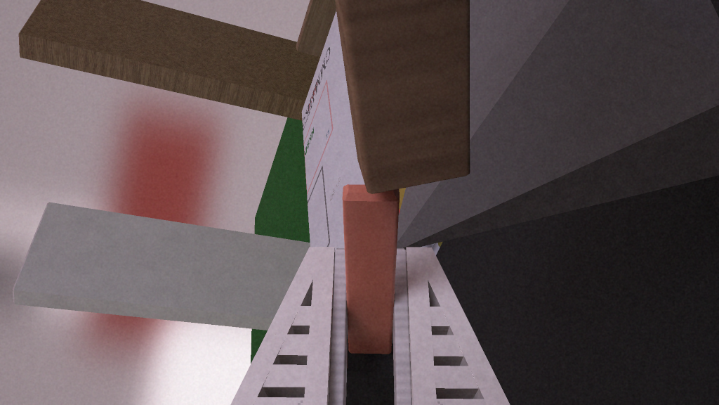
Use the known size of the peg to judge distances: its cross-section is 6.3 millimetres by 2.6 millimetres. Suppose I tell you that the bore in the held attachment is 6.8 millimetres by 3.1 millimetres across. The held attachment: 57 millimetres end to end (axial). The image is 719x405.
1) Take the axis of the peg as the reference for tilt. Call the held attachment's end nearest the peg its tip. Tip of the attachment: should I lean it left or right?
Left.
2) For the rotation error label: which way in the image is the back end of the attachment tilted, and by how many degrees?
Left, 6.6°
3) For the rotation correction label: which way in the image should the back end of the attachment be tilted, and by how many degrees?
Right, 6.6°
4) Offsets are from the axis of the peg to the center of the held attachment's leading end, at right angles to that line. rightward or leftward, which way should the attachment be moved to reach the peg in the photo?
leftward
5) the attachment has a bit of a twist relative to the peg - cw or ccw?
ccw
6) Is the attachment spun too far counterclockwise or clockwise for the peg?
Counterclockwise
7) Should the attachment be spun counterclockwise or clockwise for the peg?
Clockwise
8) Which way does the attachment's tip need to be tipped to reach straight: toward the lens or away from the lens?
Away from the lens, by 6.1°.
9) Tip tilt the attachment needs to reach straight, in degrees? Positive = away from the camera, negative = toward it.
+6.1°
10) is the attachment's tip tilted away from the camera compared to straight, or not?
no
